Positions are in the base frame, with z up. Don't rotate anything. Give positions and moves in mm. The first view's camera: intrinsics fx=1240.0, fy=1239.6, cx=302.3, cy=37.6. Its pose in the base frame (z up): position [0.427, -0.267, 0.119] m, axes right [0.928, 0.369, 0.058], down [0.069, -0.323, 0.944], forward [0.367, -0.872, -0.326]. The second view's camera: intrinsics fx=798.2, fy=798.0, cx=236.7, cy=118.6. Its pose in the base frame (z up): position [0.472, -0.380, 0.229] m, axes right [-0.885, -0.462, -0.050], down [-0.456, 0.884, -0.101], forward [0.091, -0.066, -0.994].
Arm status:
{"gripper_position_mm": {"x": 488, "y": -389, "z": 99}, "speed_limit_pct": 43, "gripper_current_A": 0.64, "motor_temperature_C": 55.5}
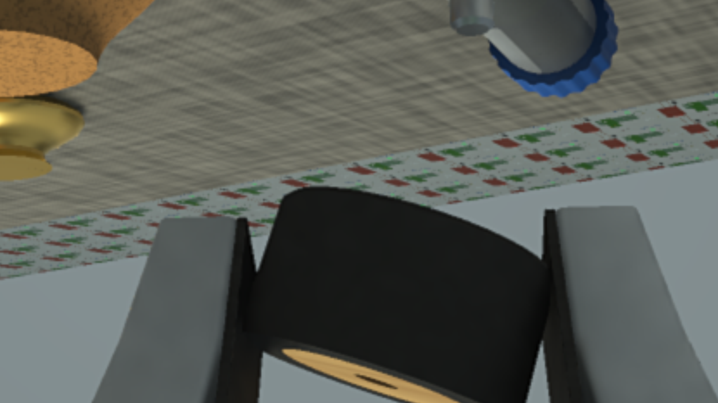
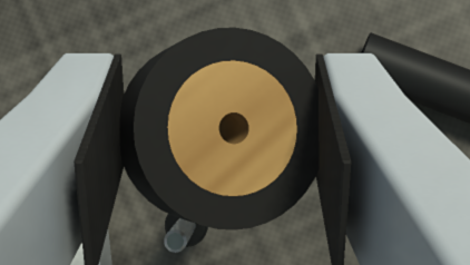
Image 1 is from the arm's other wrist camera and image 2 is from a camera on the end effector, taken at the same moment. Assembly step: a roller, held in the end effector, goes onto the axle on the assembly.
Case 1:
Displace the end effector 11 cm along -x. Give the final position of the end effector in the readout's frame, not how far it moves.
{"x": 378, "y": -389, "z": 99}
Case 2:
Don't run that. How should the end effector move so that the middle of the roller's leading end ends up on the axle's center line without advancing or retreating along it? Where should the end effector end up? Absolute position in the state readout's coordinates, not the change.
{"x": 484, "y": -368, "z": 98}
